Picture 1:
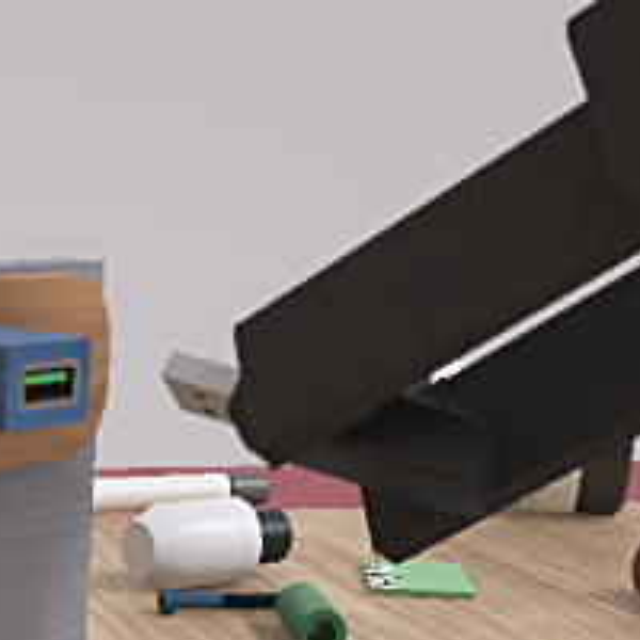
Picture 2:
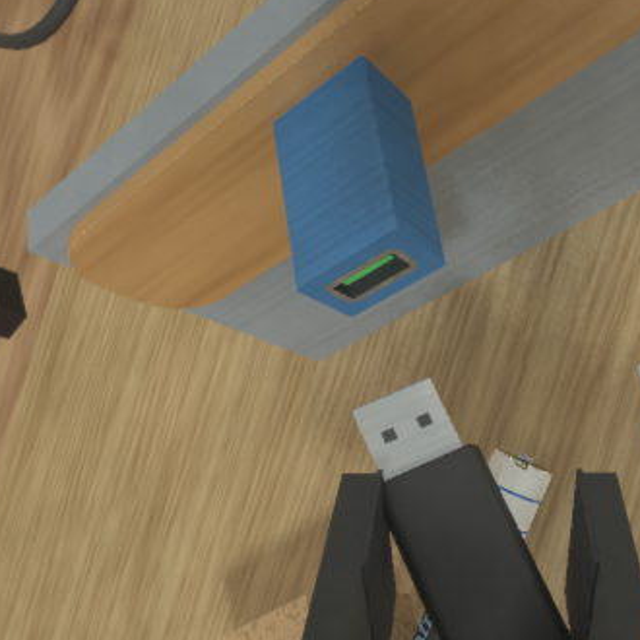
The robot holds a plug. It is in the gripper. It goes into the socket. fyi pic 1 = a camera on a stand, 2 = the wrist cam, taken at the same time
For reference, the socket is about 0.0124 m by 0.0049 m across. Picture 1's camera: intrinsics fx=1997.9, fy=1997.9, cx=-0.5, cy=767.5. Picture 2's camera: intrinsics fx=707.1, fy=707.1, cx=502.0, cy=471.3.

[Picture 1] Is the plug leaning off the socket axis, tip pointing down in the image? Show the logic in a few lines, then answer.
Tip at (176, 380)
30 mm back along its center line: (362, 435)
If it were straight, that would be at (352, 404)
The difference has a component of 29.6 px down in the image
At about 7.26 px/mm, that's 29.6 / 7.26 = 4.1 mm
Its rear end leans asin(4.1 / 30) = 8° that way, so its tip points up in the image
Answer: no
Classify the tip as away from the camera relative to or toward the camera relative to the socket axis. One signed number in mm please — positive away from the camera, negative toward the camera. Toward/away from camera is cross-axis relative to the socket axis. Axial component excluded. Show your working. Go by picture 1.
Picture 1: tip at (176, 380), socket at (49, 384)
Picture 2: tip at (392, 398), socket at (371, 276)
Let g be the gap along the axis, d the offset away from picture 1's camera, and s the offset downward in picture 1
s ≈ -3.3 mm
In picture 1 it looks 18.5 mm out along the axis: 0.78 g + 0.62 d = 18.5
In picture 2 it looks 16.9 mm out along the axis: 0.84 g - 0.24 d + 0.49 s = 16.9
Solving: g = 22.5 mm, d = 1.5 mm
Answer: 1.5
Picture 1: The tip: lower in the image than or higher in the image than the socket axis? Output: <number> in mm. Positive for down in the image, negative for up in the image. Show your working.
Tip at (176, 380), socket at (49, 384)
Gap along the axis ≈ 22.5 mm
Pushed straight in, it lands at (58, 363)
Its miss has a component of 21.7 px up in the image
Scale that way ≈ 6.58 px/mm
Offset = 21.7 / 6.58 = 3.3 mm
Answer: -3.3
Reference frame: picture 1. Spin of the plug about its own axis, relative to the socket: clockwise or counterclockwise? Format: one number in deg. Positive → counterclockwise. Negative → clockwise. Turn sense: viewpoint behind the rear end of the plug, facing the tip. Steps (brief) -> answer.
Across its tip, its midline runs from (170, 393) to (182, 366)
Matched to the socket, that would run from (173, 394) to (179, 365)
So it's rolled about 33° clockwise
Answer: -33
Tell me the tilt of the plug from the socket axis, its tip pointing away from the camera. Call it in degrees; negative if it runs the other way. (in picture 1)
-12
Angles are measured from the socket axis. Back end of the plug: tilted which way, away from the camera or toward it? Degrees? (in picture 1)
Away from the camera, 12°
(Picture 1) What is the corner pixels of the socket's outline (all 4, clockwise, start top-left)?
(24, 371), (74, 365), (73, 396), (23, 403)
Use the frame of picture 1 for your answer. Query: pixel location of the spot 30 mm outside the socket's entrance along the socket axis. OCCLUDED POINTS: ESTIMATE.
(209, 407)
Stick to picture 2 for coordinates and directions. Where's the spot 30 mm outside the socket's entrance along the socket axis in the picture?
(403, 454)
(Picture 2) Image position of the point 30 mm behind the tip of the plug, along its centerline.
(481, 589)
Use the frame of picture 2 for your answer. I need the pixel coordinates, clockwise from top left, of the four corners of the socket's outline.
(332, 288), (392, 252), (411, 265), (353, 299)
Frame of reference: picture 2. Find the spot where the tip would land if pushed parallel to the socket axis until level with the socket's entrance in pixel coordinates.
(368, 263)
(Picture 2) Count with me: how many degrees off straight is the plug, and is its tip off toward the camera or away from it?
2 degrees, toward the camera.
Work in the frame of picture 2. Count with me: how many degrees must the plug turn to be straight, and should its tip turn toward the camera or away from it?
2 degrees, away from the camera.
